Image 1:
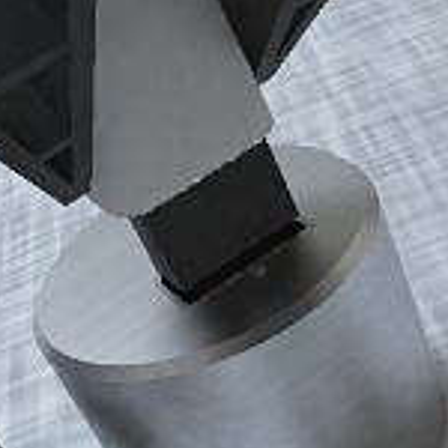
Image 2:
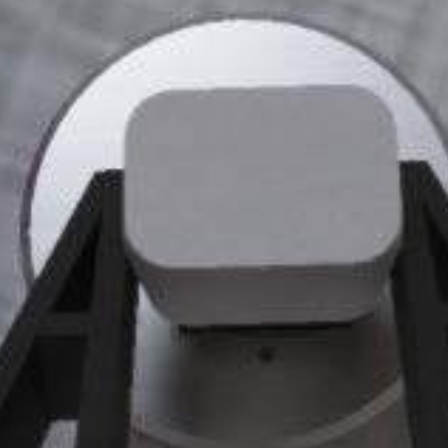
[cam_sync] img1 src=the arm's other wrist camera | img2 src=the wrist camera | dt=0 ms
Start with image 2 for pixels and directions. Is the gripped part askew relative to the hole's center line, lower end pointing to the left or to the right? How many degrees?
left, 0.2 degrees
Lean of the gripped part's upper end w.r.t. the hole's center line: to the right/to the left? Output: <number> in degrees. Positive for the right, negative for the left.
0.2
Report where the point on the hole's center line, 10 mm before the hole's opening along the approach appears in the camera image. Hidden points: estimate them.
(262, 257)
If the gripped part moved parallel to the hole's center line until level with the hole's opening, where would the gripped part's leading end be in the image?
(263, 270)
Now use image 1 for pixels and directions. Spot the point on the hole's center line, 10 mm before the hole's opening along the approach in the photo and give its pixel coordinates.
(197, 192)
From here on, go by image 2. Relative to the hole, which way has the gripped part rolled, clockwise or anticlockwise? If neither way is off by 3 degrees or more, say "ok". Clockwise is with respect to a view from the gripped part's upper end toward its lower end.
ok
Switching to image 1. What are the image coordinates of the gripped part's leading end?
(219, 239)
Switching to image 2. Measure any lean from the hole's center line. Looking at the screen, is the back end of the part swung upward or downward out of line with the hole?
upward
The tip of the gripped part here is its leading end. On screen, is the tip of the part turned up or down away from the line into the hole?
down
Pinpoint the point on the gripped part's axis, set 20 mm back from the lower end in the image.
(262, 231)
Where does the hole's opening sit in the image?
(263, 270)
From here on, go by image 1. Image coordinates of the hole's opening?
(224, 248)
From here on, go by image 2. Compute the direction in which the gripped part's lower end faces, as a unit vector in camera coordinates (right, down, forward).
[0.02, 0.26, 0.97]
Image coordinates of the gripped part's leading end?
(263, 268)
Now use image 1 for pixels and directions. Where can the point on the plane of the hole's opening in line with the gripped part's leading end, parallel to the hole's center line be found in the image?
(224, 248)
